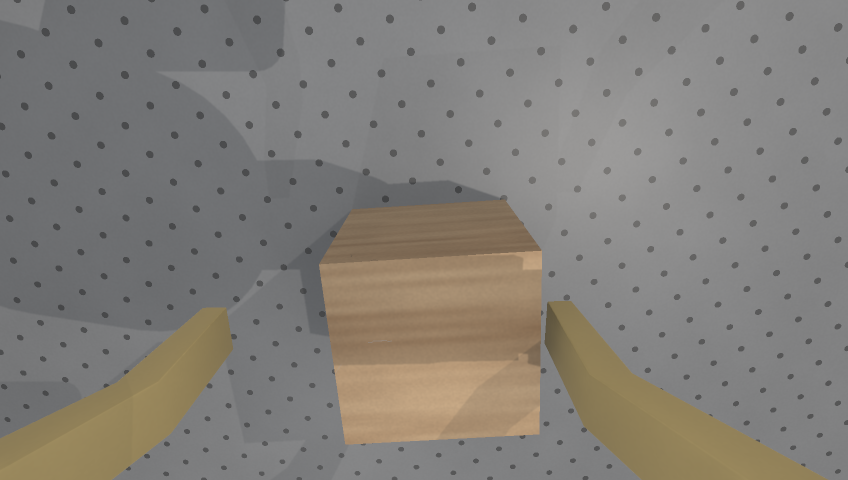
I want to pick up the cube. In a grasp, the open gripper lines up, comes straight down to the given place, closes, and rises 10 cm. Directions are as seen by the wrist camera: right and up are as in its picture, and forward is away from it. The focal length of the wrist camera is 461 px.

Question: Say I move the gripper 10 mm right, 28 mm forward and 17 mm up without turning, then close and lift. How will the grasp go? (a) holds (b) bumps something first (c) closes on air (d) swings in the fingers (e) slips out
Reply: a

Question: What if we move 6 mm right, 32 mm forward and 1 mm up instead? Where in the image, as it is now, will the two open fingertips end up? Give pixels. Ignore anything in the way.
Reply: (294, 304) and (538, 299)
